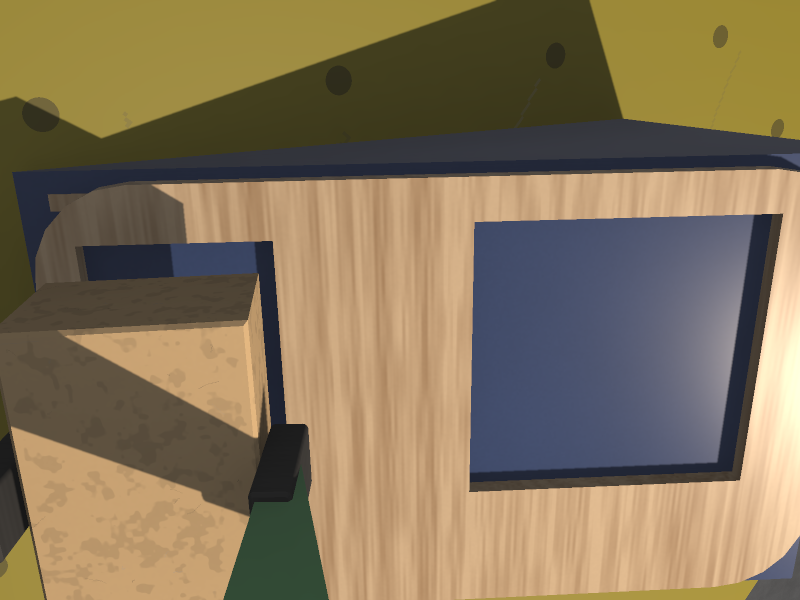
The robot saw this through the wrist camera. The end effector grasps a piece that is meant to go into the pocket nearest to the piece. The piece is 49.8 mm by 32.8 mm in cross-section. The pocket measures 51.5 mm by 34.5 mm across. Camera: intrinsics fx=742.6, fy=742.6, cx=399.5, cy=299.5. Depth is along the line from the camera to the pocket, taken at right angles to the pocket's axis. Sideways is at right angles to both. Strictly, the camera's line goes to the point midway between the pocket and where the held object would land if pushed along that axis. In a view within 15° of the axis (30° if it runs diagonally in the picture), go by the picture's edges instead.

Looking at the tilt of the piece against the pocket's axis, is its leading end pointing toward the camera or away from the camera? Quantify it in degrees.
Away, 2 degrees

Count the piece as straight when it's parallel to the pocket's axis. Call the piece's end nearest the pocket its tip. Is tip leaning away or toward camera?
away

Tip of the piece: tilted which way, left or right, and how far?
3° to the left

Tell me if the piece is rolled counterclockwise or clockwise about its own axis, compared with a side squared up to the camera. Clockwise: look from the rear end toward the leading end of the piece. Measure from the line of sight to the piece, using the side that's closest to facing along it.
Counterclockwise

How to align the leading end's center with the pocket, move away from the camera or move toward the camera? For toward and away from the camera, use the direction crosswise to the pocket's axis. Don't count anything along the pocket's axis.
Toward

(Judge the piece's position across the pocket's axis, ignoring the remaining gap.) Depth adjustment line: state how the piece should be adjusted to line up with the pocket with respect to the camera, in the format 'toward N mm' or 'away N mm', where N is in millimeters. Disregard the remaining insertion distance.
toward 0.6 mm

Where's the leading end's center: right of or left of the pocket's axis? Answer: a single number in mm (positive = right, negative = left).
+0.3

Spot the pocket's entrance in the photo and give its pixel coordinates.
[190, 376]

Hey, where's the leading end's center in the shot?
[172, 417]

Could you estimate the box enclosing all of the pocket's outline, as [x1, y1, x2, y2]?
[74, 240, 291, 496]

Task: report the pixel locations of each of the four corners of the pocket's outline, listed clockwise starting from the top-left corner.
[74, 246], [272, 240], [291, 489], [117, 496]

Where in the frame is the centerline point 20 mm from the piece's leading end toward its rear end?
[148, 481]

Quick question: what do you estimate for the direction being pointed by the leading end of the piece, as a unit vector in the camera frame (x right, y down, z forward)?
[-0.11, -0.32, 0.94]

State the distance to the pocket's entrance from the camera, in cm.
14.6 cm

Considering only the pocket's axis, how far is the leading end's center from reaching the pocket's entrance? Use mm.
14.6 mm

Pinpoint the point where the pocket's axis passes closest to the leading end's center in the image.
[171, 413]

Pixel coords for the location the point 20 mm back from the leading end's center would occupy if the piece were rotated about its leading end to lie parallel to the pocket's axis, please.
[139, 484]

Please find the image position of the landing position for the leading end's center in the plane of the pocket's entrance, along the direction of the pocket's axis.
[190, 379]

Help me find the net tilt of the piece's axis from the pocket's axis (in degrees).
4 degrees
